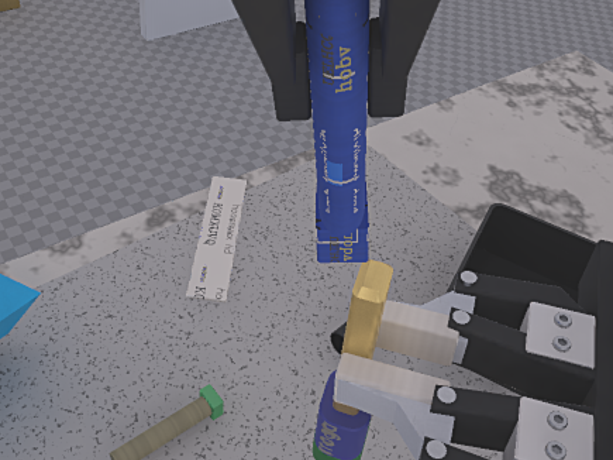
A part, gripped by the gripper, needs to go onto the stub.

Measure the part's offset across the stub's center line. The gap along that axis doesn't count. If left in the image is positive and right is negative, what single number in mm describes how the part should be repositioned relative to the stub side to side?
-9.2 mm
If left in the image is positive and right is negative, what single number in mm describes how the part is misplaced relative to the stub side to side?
+9.2 mm
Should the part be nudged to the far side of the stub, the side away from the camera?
No
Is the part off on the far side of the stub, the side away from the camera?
Yes
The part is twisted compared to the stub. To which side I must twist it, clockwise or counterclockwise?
Clockwise
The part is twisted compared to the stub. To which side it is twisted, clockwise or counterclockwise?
Counterclockwise
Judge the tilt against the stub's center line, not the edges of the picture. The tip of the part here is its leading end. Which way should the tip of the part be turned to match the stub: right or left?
Left
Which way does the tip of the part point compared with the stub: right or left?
Right
